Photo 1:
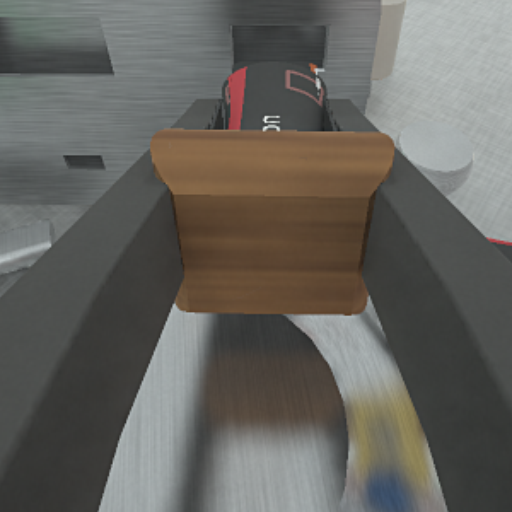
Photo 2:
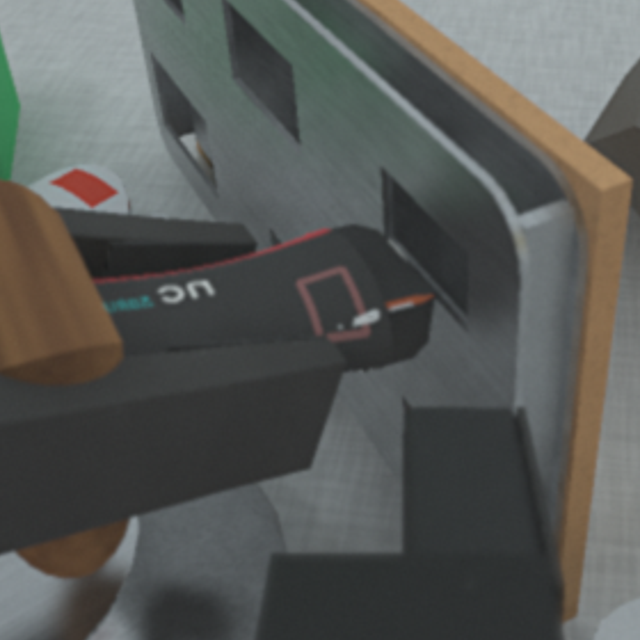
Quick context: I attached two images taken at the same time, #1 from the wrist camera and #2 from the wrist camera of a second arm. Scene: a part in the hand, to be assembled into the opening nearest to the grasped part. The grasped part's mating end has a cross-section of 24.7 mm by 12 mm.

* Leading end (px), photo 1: (274, 76)
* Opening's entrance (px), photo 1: (278, 49)
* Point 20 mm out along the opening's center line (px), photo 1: (279, 90)
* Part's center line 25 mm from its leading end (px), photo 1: (273, 121)
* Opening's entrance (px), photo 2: (422, 247)
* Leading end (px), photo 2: (403, 284)
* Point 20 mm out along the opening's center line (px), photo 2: (317, 285)
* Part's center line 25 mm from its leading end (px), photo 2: (270, 316)
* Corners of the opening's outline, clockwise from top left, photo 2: (382, 170), (465, 255), (465, 328), (385, 240)
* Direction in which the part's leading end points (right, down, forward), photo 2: [0.87, -0.20, 0.45]
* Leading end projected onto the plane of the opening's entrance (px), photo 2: (420, 277)
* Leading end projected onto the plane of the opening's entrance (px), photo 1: (274, 69)

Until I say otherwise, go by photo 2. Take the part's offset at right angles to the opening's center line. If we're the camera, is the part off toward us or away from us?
away from us

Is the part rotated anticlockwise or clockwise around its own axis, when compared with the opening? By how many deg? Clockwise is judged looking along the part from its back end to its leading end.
0°

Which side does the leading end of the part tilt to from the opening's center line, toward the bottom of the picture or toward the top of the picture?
Down

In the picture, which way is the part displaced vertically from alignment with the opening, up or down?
Down

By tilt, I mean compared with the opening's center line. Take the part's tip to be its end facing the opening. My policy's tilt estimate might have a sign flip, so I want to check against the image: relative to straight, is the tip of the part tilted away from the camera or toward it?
The tip is tilted away from the camera.

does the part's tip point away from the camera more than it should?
yes
